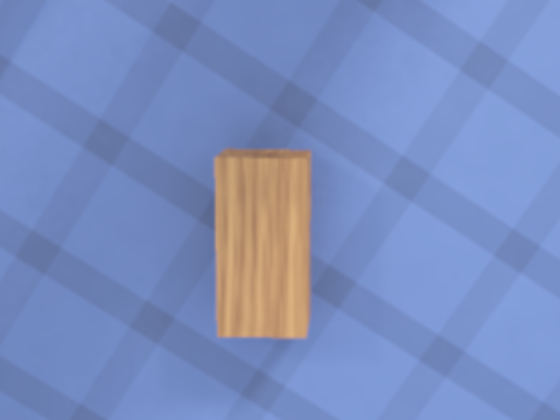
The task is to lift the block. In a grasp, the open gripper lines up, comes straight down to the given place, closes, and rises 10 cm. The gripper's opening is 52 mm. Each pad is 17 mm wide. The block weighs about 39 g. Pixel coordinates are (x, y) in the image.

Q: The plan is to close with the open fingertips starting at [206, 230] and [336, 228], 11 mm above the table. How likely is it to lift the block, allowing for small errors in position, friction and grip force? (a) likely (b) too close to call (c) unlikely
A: a
